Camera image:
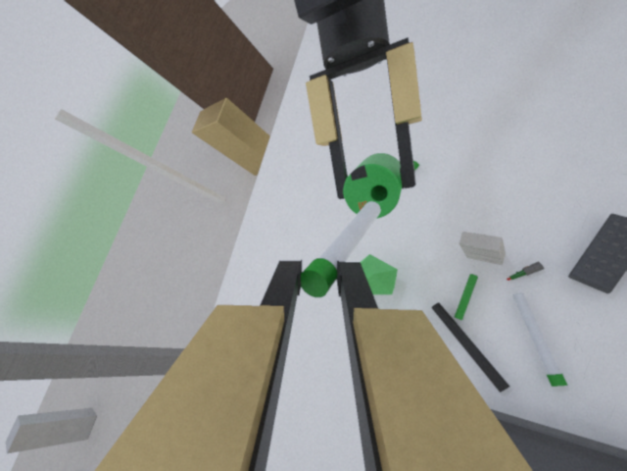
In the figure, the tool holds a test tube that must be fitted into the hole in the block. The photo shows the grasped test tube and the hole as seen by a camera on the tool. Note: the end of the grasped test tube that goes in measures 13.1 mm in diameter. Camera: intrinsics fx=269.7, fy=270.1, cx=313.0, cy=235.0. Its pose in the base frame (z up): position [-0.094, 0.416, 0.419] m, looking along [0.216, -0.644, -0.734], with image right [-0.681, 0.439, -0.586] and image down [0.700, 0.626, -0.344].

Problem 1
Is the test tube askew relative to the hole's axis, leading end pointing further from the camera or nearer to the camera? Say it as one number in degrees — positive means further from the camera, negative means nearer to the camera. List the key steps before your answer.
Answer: If it were straight, the test tube would be seen about 21° from end-on
It's seen about 25° from end-on
Its rear end leans 25 - 21 = 4° further from the camera, so its leading end points nearer to the camera
So: -4
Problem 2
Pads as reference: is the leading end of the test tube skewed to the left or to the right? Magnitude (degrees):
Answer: Right, 24°
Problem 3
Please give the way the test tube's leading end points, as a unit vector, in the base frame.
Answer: [-0.42, -0.58, -0.70]
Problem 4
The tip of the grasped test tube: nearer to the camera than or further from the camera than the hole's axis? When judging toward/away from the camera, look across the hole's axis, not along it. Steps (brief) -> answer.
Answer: Leading end at (372, 209), hole at (378, 193)
Gap along the axis ≈ 27.1 mm
Pushed straight in, it lands at (377, 199)
Its miss has a component of 5.6 px further from the camera
Scale that way ≈ 1.11 px/mm
Offset = 5.6 / 1.11 = 5.0 mm
So: Further
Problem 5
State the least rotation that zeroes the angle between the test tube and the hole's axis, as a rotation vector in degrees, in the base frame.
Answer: [-4, -3, 4]
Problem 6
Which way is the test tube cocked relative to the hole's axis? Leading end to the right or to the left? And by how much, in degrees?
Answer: Right, 6°
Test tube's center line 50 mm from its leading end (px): (352, 234)
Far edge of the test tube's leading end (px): (369, 215)
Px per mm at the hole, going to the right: 1.2
